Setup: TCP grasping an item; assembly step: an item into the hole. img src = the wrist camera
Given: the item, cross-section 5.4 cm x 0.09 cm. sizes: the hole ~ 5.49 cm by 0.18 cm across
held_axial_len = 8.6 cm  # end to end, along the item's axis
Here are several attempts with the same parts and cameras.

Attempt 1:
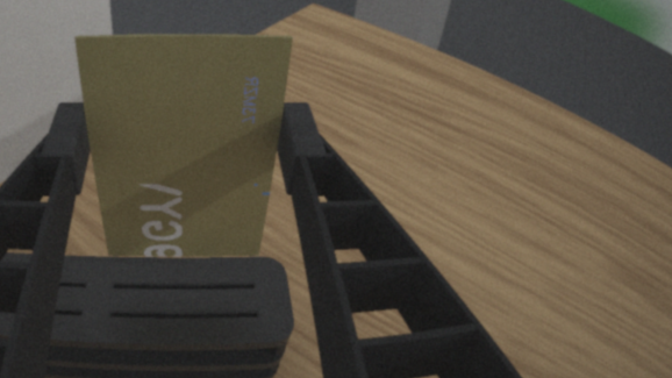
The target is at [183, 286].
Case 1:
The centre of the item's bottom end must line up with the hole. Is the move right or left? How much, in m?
0.0000 m
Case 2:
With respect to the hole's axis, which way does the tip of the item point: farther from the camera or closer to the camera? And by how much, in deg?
0 degrees
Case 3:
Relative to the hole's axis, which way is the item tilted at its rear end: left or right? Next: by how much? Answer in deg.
0 degrees
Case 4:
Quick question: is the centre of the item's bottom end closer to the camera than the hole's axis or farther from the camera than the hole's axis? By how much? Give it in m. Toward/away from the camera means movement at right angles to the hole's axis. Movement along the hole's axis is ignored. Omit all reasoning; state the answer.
0.0000 m
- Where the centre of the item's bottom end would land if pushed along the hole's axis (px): [183, 286]

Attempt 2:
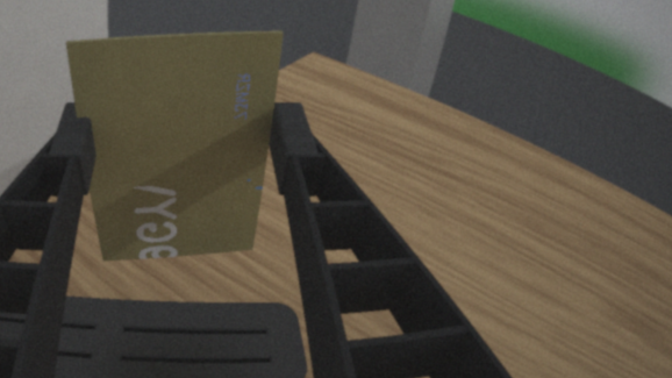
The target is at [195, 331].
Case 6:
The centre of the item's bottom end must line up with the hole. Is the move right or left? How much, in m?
0.0086 m right
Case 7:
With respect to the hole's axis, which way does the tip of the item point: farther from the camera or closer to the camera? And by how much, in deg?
6 degrees farther
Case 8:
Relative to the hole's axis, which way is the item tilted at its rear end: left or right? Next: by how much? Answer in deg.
2 degrees left
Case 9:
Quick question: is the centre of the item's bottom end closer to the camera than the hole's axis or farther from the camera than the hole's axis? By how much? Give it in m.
0.0122 m farther
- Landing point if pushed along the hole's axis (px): [175, 304]

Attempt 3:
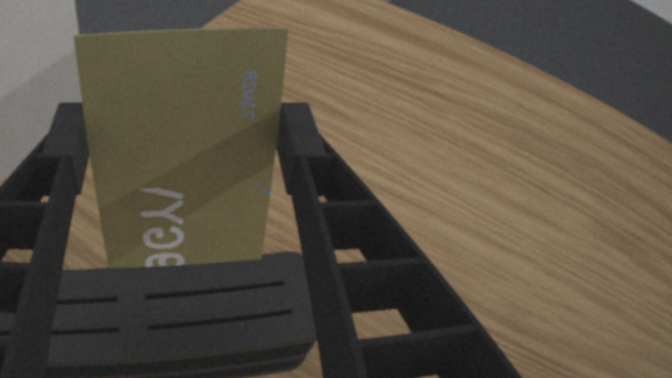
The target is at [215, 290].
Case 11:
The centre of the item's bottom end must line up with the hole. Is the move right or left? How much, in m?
0.0120 m right
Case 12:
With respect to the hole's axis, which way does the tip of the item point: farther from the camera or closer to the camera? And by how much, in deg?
10 degrees closer
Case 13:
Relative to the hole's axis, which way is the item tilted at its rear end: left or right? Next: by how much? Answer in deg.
2 degrees left
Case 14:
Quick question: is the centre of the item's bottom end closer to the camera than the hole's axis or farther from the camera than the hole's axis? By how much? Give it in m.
0.0024 m closer
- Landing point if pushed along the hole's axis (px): [184, 293]

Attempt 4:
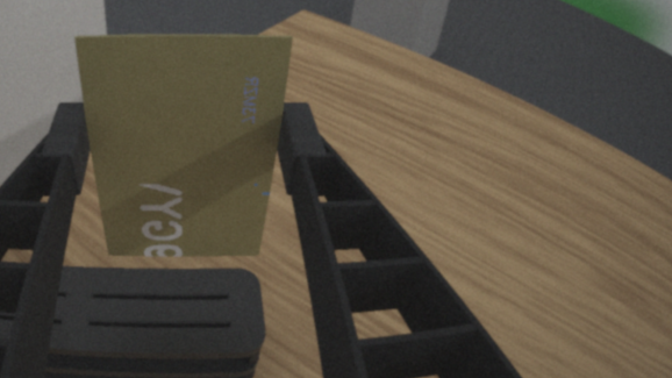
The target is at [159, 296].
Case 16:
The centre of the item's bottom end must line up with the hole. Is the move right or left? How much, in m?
0.0096 m left
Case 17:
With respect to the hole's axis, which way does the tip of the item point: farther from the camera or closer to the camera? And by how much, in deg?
0 degrees
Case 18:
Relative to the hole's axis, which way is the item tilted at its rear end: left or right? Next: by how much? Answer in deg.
0 degrees
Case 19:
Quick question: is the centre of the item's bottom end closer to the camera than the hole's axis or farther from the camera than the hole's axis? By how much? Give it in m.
0.0009 m closer
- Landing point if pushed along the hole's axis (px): [183, 297]

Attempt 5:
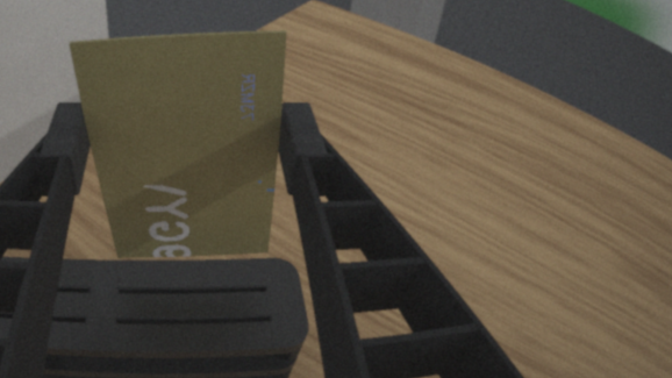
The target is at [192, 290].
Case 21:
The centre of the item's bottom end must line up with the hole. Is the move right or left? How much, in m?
0.0002 m right
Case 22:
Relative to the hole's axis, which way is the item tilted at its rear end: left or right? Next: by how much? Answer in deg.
3 degrees left
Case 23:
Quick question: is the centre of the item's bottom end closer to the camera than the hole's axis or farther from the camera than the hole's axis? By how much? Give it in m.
0.0062 m farther
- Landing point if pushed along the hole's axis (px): [192, 276]

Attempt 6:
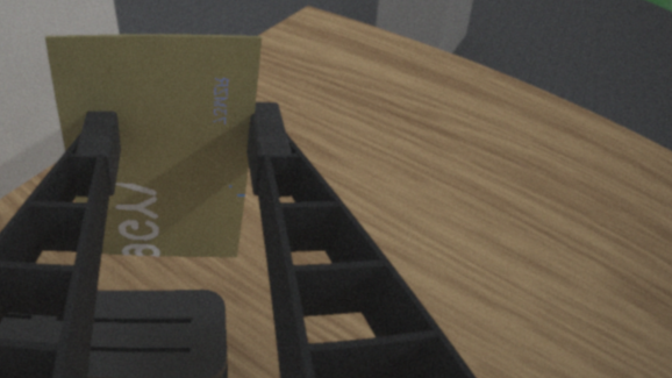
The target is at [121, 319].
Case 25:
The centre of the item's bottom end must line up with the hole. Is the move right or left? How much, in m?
0.0213 m left
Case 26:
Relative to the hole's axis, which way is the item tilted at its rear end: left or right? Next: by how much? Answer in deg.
5 degrees right
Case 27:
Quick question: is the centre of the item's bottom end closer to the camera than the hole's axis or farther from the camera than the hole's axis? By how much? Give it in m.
0.0033 m farther
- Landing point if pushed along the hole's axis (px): [170, 299]

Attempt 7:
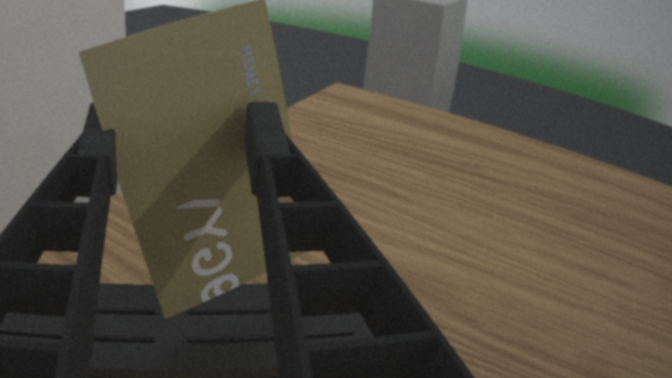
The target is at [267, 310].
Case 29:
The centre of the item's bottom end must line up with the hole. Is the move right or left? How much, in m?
0.0101 m right
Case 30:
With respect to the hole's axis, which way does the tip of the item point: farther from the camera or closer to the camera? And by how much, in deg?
2 degrees closer
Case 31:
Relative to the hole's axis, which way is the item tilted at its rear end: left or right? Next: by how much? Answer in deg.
14 degrees left
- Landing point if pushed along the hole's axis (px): [237, 310]

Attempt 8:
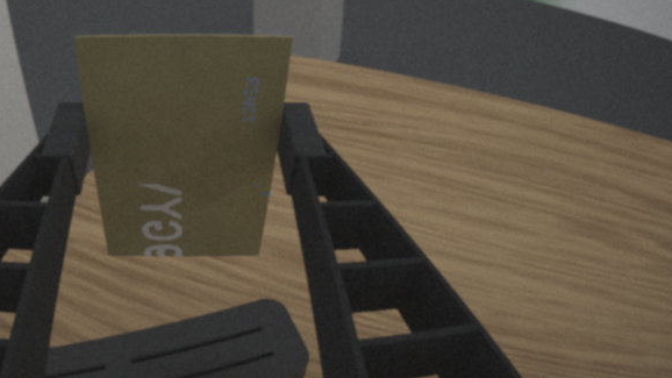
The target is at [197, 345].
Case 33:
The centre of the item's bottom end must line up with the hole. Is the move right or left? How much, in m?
0.0026 m right
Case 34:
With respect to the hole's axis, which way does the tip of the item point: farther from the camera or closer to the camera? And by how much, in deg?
5 degrees farther
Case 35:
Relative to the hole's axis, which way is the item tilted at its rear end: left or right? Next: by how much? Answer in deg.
3 degrees right
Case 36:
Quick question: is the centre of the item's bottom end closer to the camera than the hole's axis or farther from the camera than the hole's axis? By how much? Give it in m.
0.0111 m farther
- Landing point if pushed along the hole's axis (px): [189, 323]
